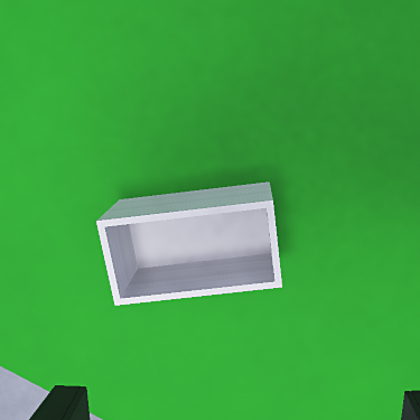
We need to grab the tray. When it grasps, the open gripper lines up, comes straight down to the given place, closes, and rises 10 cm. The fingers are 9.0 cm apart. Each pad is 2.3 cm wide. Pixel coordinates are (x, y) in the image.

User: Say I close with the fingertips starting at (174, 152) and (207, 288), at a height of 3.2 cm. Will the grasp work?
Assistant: Yes
